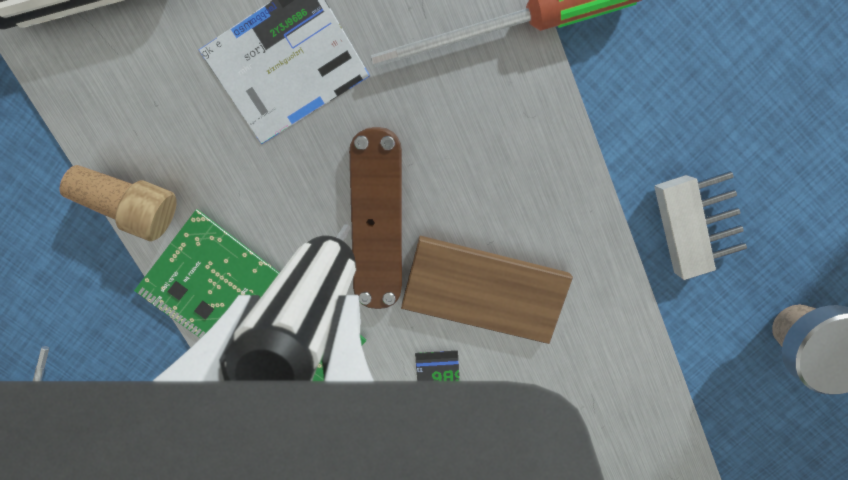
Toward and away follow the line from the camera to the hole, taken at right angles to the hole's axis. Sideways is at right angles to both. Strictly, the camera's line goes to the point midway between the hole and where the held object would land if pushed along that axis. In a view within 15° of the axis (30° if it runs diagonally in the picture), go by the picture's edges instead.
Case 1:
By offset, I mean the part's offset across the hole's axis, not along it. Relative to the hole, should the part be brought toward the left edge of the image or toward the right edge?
It should be brought toward the right edge.
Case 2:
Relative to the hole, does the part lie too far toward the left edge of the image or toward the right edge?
It lies too far toward the left edge.
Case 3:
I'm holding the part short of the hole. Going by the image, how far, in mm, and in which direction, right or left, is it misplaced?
8 mm, left
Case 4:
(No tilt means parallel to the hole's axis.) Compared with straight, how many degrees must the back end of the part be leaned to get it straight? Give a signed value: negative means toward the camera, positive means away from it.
-2.2°
